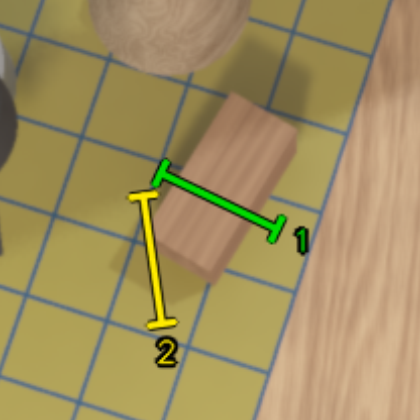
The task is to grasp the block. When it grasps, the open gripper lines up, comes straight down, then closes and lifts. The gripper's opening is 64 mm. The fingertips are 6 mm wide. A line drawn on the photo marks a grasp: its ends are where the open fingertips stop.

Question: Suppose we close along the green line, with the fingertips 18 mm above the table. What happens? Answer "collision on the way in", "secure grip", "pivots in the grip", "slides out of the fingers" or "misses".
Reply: secure grip
